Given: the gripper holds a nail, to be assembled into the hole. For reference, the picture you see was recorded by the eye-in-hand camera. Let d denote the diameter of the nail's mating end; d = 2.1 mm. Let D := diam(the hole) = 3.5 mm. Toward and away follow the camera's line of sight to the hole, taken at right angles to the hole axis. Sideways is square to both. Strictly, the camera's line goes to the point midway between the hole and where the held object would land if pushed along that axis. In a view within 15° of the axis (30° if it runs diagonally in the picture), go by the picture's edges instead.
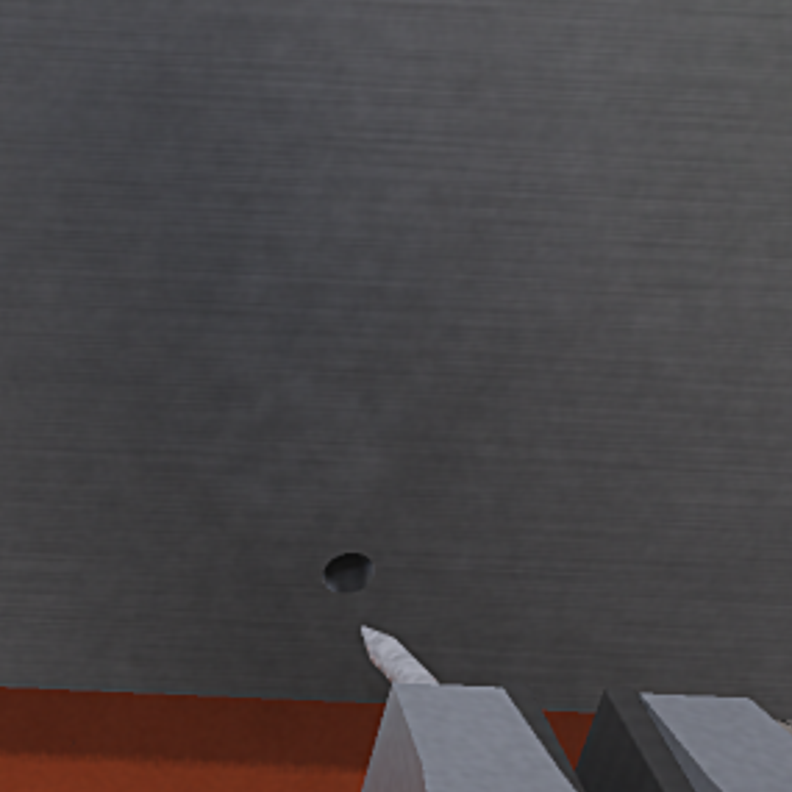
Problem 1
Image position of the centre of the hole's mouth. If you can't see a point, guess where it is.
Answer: (348, 573)
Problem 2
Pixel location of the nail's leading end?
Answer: (363, 628)
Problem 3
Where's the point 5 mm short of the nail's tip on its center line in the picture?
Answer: (398, 665)
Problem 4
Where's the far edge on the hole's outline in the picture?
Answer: (356, 591)
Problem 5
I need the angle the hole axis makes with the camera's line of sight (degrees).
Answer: 38.6°
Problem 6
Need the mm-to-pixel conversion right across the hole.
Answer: 14.9
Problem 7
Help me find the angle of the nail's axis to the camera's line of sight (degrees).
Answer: 38.2°
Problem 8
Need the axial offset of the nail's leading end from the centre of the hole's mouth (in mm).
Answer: 8.0 mm
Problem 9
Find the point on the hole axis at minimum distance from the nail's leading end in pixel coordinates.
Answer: (379, 644)
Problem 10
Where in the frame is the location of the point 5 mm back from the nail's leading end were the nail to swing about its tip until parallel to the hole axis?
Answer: (383, 676)
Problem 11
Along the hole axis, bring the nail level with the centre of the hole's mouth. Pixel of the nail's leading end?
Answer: (333, 557)
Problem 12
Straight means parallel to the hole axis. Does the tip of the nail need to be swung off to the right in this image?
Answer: Yes.
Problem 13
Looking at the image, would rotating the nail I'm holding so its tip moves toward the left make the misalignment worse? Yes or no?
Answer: Yes
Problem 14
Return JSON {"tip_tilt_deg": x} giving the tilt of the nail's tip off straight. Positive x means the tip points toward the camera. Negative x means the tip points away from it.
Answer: {"tip_tilt_deg": -3.8}
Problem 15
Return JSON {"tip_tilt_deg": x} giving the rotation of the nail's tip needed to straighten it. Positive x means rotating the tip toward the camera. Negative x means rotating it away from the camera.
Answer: {"tip_tilt_deg": 3.8}
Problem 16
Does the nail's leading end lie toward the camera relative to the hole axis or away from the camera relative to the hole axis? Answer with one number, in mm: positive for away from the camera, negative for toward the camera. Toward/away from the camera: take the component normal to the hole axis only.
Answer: -1.7
